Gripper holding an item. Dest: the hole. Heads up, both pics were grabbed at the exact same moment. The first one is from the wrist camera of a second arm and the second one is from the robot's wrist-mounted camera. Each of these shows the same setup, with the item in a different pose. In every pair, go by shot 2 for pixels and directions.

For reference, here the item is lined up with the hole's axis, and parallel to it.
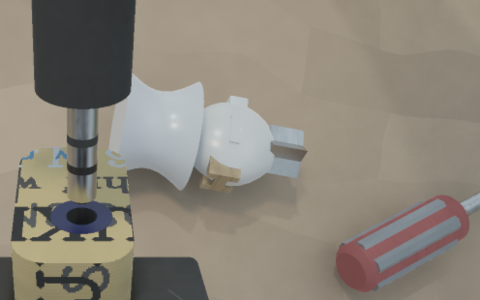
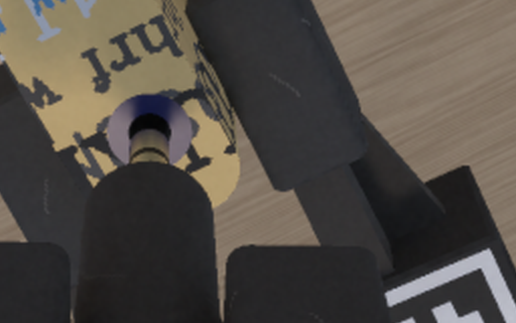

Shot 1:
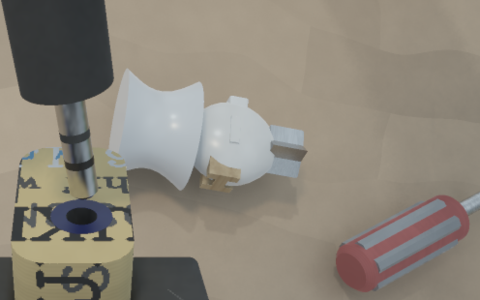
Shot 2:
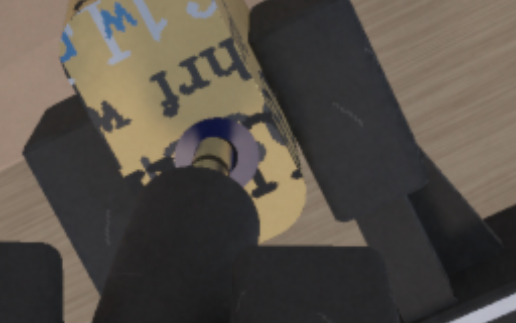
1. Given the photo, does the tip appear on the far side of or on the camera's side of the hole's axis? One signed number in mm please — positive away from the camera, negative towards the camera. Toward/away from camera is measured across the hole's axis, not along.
-1
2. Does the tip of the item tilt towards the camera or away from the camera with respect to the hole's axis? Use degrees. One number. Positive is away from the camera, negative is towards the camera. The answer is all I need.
-2.0
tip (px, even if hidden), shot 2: x=214, y=153
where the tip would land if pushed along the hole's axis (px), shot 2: x=214, y=143
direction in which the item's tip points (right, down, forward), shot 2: [0.14, -0.48, 0.87]
